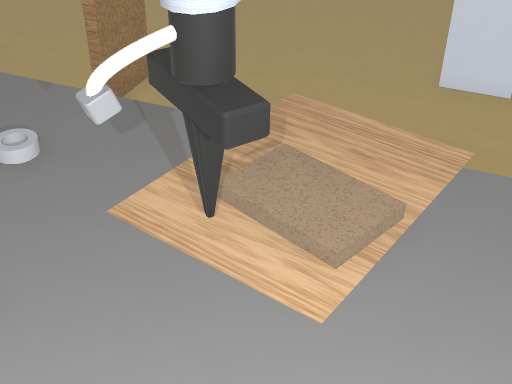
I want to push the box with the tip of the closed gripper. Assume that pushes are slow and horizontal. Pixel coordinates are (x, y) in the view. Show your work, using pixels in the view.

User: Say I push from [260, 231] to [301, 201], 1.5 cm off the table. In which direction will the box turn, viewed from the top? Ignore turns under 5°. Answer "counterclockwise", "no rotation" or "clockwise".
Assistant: Center of mass: [307, 199]
The line of the push goes through the center of mass.
That leaves almost no lever to turn it.
Answer: no rotation
